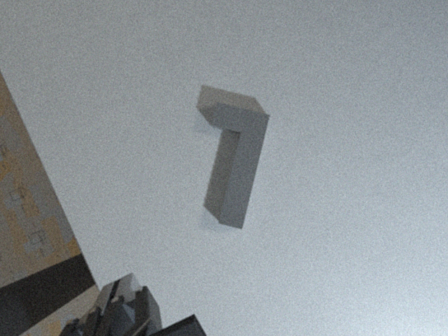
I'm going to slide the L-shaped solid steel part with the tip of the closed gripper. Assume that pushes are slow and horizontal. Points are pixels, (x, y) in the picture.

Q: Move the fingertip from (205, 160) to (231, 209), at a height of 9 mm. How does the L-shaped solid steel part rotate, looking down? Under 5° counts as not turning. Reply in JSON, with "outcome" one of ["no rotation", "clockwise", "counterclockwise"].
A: {"outcome": "counterclockwise"}

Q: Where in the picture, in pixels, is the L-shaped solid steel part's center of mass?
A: (241, 158)
